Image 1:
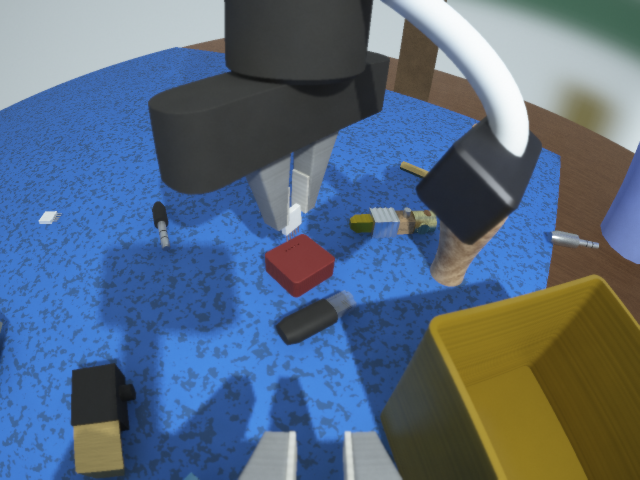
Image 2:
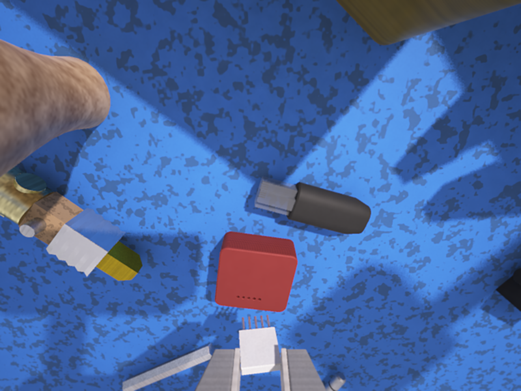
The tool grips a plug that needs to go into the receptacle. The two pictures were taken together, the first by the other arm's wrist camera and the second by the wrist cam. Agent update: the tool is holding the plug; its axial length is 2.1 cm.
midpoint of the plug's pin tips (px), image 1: (292,236)
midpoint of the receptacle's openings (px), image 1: (292,247)
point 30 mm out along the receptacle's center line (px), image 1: (293,210)
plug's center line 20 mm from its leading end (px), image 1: (290,212)
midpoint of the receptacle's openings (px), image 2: (248,298)
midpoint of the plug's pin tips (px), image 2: (255,316)
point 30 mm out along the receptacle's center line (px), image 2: (245,361)
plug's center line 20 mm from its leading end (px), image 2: (261,365)
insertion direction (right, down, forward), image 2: [0.00, -0.39, 0.92]
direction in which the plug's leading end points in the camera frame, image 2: [-0.12, -0.41, 0.91]
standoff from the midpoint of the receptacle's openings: 13 mm
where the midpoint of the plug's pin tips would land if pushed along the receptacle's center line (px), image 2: (255,292)
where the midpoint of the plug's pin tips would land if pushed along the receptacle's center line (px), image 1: (292,252)

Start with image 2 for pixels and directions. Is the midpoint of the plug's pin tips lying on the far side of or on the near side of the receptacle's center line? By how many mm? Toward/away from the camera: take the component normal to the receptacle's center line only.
near side, 3 mm

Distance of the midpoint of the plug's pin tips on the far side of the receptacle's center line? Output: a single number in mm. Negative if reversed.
-3

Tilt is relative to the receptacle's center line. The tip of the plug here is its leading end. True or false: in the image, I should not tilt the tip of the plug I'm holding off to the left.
True

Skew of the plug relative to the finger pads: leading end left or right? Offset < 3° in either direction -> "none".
left

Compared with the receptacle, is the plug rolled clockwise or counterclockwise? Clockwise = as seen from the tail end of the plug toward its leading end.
counterclockwise

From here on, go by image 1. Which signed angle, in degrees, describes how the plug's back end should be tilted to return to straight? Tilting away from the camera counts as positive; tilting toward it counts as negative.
+5°

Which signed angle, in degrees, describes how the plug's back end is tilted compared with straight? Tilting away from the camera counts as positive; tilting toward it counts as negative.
-5°
